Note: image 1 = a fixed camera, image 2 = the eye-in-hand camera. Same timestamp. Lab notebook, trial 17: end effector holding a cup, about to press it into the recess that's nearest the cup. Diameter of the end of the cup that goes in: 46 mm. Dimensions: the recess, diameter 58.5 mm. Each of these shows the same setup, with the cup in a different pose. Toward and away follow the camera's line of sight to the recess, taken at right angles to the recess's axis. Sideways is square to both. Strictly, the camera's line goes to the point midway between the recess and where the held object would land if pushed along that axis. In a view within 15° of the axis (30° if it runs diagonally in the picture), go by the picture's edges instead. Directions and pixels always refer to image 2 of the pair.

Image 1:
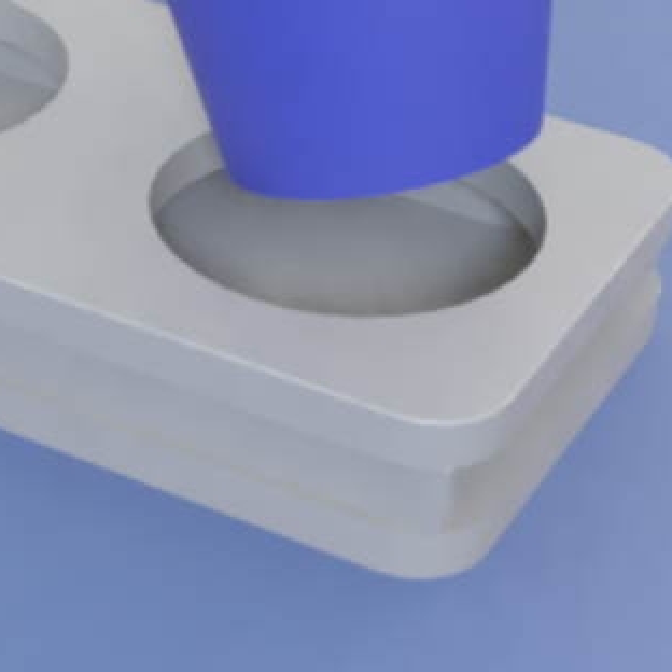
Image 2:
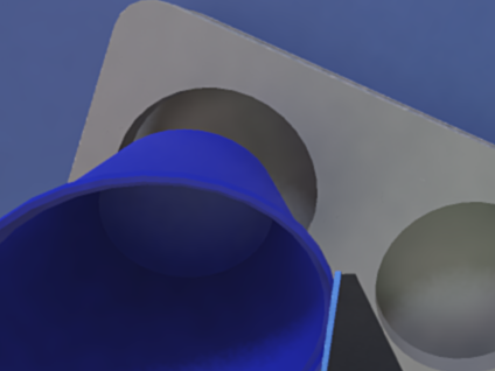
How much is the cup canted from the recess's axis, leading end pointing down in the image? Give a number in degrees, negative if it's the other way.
-12
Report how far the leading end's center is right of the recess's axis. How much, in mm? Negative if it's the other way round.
-4.3
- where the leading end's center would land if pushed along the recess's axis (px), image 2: (202, 199)

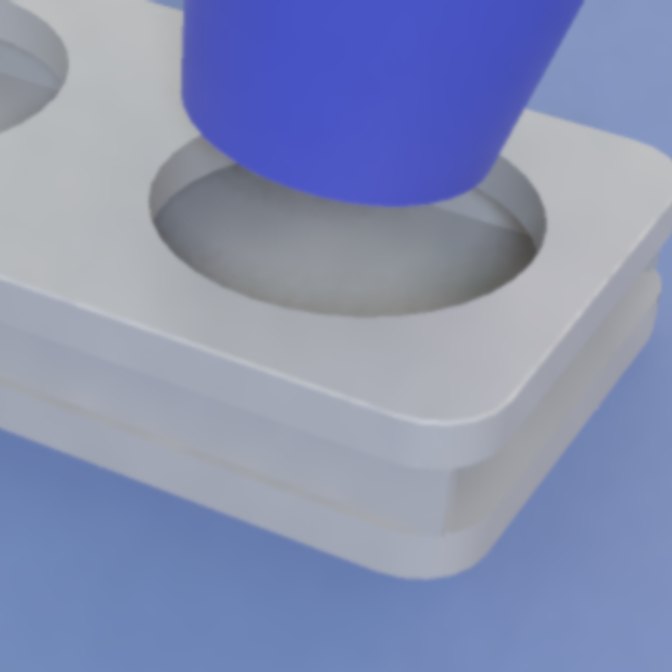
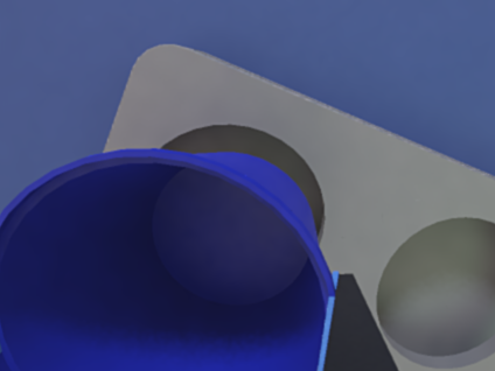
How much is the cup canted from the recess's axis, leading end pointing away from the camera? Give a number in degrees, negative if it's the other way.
-4
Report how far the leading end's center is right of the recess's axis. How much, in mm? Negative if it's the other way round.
2.1
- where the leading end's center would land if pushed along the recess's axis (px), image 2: (238, 216)

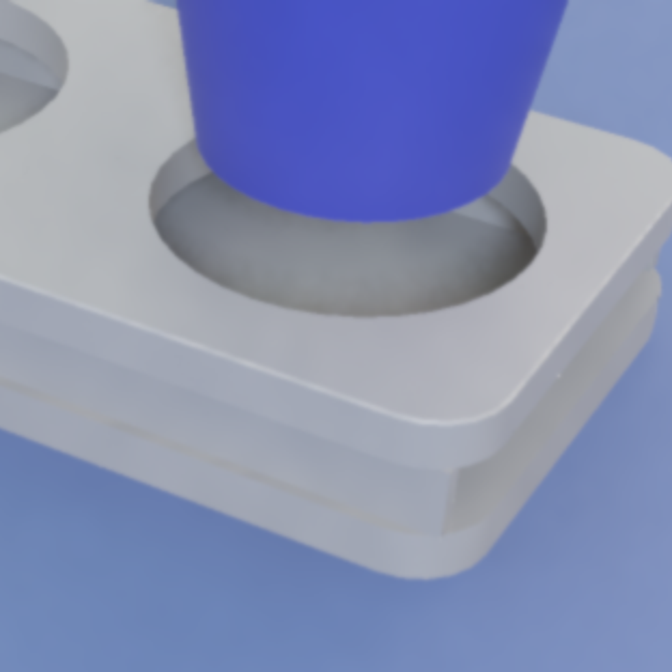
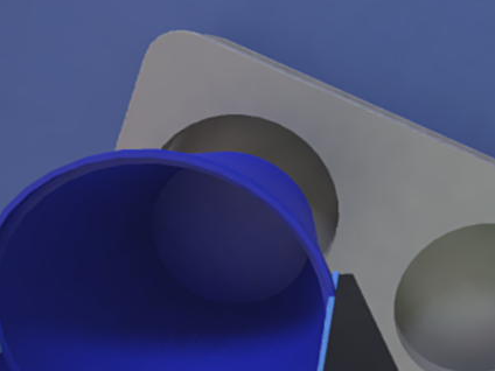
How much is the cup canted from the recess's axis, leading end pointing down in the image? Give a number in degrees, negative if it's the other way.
0
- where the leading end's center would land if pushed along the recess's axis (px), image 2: (242, 220)

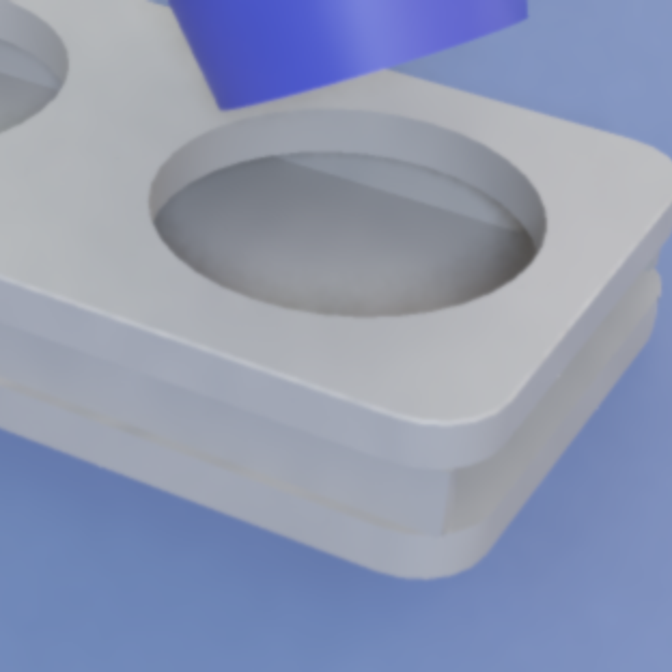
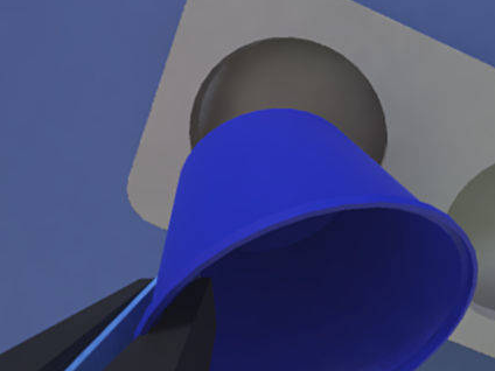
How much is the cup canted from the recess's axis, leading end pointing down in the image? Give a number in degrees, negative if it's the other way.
-23
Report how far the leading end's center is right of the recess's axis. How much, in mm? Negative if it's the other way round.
-1.7
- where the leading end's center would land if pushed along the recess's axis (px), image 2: (284, 170)
